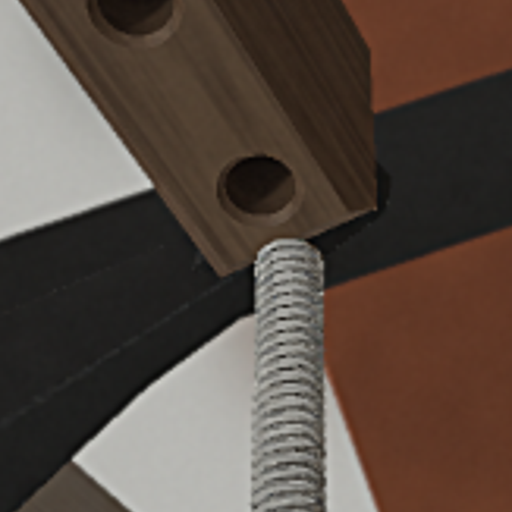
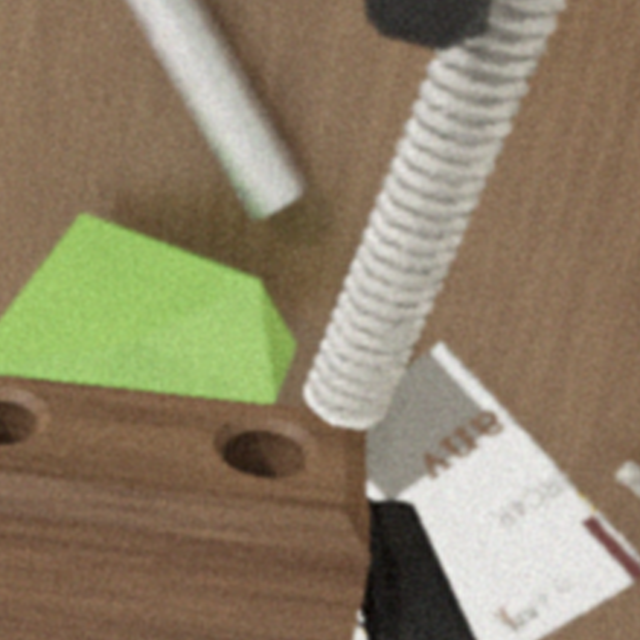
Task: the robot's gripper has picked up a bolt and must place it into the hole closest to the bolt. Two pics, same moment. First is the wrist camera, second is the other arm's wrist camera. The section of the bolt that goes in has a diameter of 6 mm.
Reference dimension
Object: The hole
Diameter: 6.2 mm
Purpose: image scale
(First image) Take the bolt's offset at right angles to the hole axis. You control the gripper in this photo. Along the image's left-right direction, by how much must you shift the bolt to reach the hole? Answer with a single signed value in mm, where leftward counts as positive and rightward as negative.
+2.9 mm
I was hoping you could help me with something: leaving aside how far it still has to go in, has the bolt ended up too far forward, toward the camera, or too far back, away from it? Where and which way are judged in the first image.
back
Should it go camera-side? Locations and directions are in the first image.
Yes.
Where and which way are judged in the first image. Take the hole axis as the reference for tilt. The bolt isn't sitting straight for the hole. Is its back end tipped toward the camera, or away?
Away
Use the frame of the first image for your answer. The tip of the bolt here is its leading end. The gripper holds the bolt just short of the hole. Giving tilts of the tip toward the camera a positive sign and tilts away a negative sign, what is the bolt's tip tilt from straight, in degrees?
+11.0°
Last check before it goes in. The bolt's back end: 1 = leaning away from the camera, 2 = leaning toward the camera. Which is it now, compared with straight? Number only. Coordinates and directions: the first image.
1
